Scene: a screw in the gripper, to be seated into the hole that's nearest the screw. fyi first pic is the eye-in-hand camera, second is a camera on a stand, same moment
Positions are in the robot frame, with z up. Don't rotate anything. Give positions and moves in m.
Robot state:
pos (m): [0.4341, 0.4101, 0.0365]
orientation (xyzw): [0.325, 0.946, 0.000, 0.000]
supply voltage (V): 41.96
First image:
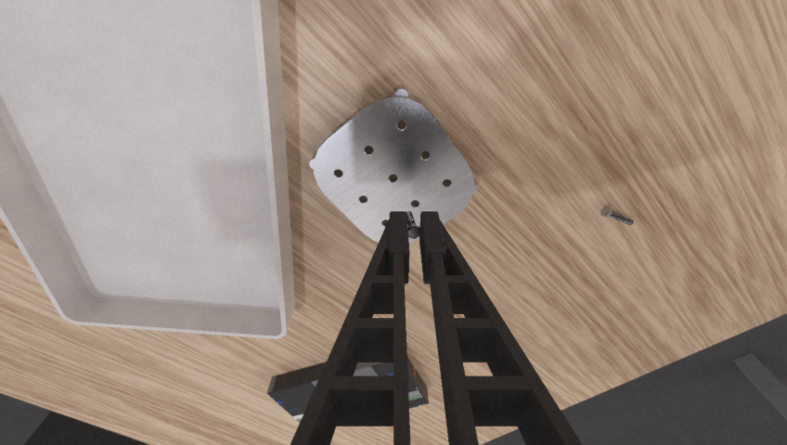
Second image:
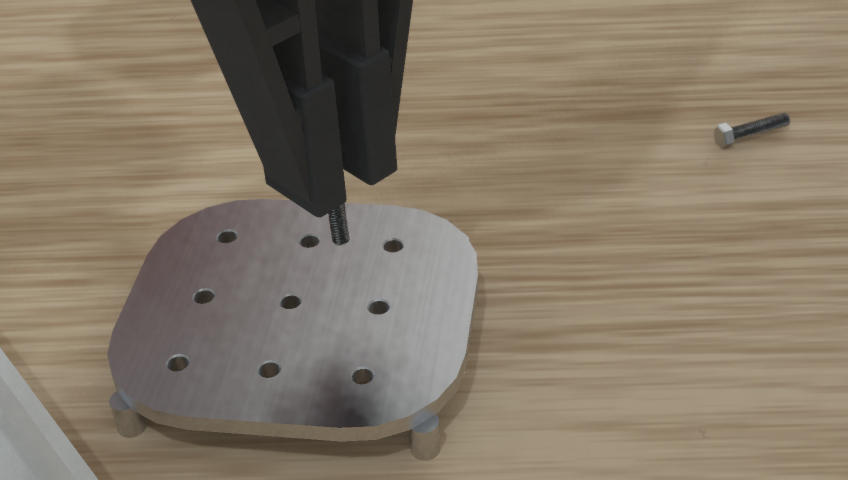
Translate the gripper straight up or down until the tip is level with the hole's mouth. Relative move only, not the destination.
[0.0000, 0.0000, -0.0147]
